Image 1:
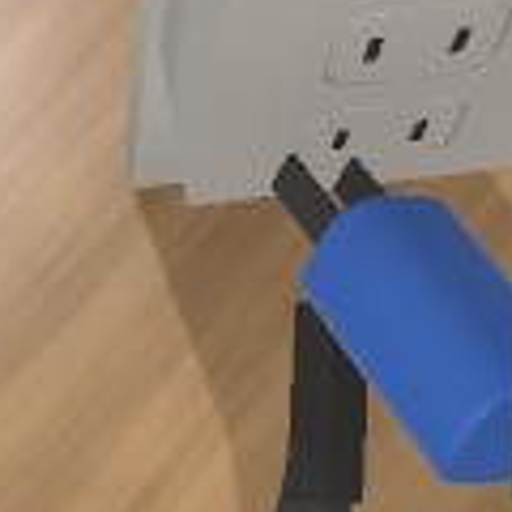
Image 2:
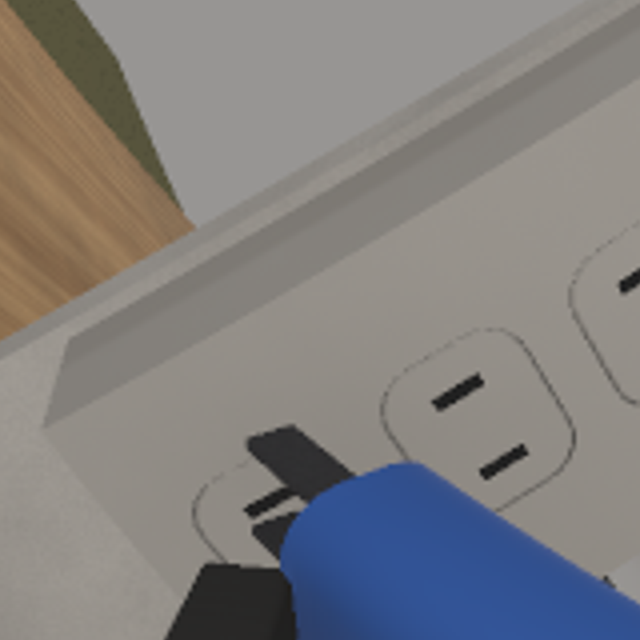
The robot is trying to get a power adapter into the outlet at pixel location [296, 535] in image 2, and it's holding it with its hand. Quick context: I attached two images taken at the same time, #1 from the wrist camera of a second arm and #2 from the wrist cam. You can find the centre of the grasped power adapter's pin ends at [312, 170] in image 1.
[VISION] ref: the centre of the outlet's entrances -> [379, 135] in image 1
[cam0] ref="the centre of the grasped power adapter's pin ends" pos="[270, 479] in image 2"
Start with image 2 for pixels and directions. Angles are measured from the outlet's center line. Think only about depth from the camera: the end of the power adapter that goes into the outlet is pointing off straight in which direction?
Toward the camera

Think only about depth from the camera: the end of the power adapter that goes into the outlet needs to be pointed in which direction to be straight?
Away from the camera

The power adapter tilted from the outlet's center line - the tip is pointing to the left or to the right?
left

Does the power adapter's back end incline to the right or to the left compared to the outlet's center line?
right

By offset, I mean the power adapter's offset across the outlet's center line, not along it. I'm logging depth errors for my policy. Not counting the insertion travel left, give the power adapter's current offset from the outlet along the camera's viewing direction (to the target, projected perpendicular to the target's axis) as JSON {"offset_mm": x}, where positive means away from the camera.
{"offset_mm": -12.8}

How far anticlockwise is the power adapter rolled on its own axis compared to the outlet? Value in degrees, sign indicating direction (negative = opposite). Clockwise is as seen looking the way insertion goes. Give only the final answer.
-29

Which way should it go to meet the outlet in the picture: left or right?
Right
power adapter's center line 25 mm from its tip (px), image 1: [396, 276]
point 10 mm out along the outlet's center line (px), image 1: [391, 191]
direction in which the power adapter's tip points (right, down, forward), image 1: [-0.39, -0.70, 0.60]
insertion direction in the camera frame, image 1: [-0.13, -0.94, 0.32]
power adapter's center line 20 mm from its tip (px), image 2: [370, 567]
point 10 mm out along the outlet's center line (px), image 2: [306, 578]
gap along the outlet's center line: 6.3 mm
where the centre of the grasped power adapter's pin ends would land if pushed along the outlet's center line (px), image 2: [265, 454]
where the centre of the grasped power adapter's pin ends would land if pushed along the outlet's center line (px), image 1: [305, 134]

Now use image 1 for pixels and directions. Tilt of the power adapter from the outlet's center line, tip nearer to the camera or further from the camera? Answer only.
further

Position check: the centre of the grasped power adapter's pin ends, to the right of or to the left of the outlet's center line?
left
